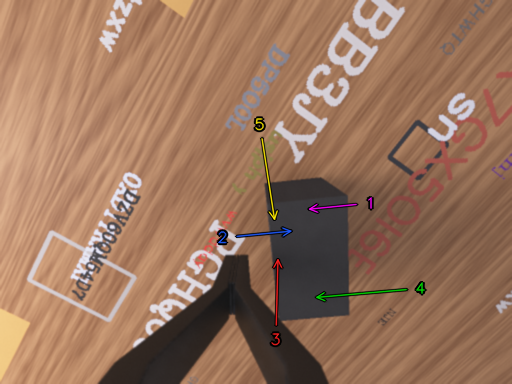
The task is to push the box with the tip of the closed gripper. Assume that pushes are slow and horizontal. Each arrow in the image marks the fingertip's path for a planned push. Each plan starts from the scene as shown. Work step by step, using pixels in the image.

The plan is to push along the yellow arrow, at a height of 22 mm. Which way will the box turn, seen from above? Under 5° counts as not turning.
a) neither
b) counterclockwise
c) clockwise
Center of mass: [302, 241]
Path: [262, 138] to [274, 219]
Looking along the push, its line passes 15 mm right of the center of mass.
Pushing on the right turns it counterclockwise.
Answer: b

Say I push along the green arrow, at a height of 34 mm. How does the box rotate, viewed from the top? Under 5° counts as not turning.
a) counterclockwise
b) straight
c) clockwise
Center of mass: [302, 241]
Path: [406, 289] to [316, 297]
Looking along the push, its line passes 34 mm left of the center of mass.
Pushing on the left turns it clockwise.
Answer: c

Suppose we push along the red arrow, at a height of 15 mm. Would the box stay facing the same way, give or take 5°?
Center of mass: [302, 241]
Path: [276, 325] to [277, 259]
Looking along the push, its line passes 14 mm left of the center of mass.
Pushing on the left turns it clockwise.
Answer: No.
